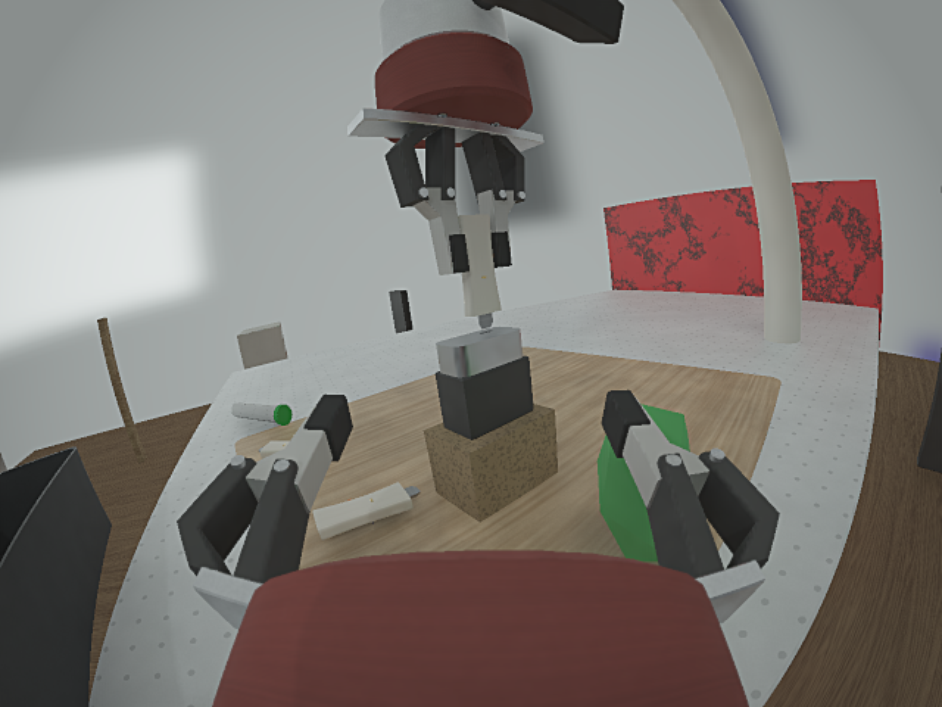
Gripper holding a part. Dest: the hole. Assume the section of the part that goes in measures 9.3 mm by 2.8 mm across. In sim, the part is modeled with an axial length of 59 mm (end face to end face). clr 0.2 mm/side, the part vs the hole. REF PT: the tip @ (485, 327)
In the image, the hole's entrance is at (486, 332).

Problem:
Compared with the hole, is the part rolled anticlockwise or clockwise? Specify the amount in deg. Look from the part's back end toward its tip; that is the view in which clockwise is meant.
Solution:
Unclear from this view: somewhere between 27.0° clockwise and 12.0° anticlockwise. A closer look or another angle would help.

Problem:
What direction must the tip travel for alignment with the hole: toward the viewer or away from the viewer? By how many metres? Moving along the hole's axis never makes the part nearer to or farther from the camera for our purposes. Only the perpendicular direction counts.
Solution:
Can't tell exactly from this view: probably between 0.0080 m toward and 0.0100 m away. I'd look again from closer, or from another side.

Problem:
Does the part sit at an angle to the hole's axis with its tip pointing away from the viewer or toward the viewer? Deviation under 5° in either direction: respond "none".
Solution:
none
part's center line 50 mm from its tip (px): (473, 233)
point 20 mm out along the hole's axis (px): (481, 294)
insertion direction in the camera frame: [0.13, 0.96, 0.23]
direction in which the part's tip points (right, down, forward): [0.13, 0.96, 0.23]
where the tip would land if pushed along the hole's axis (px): (486, 332)
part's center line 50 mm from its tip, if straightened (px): (473, 233)
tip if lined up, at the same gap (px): (485, 327)
